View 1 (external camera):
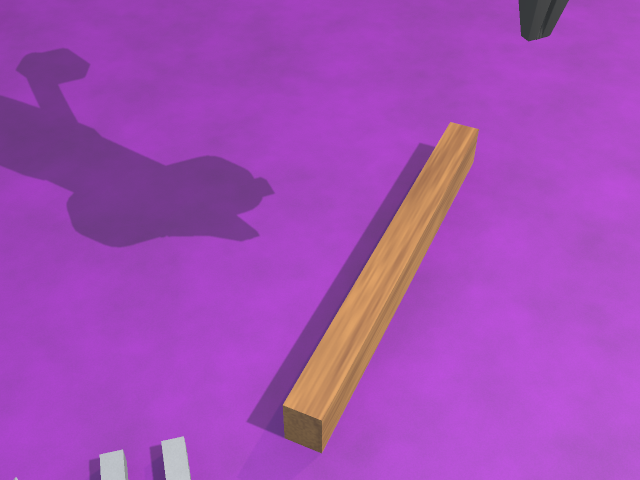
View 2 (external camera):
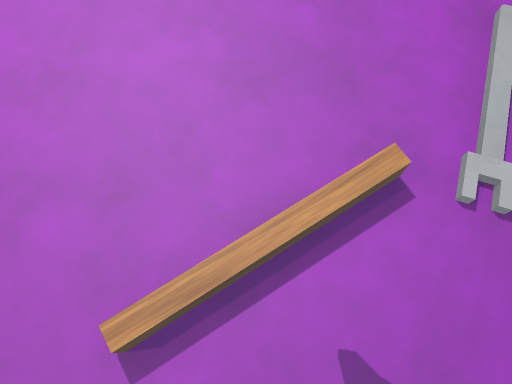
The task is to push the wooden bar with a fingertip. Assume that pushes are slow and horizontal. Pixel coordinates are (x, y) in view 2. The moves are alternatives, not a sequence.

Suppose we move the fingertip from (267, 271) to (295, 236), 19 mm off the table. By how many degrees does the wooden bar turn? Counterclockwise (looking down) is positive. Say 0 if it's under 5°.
0

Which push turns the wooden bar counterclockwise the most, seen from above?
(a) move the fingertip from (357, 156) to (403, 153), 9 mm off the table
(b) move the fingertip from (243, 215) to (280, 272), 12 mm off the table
(b)
